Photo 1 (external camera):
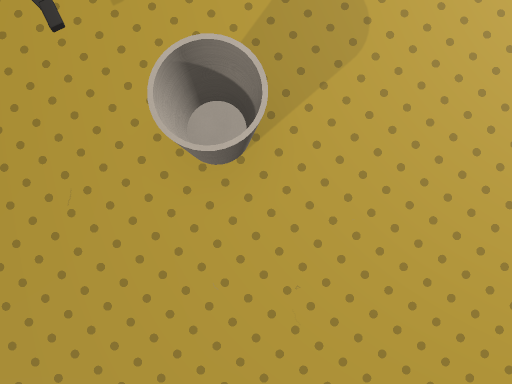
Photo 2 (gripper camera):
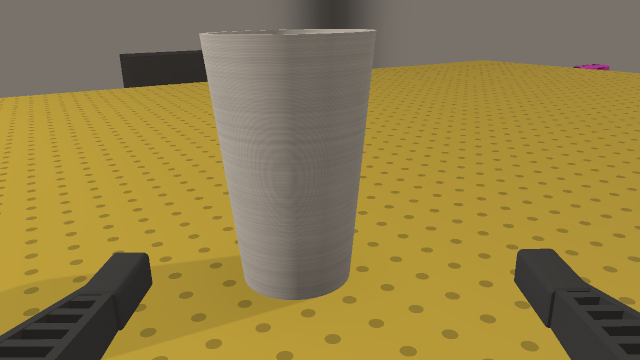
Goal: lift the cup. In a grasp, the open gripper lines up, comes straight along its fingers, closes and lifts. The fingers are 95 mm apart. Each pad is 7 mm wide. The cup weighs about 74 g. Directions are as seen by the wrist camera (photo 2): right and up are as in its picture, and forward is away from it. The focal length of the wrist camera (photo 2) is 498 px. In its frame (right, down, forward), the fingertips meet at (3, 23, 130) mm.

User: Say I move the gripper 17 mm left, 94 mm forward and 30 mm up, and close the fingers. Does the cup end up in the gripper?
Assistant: Yes
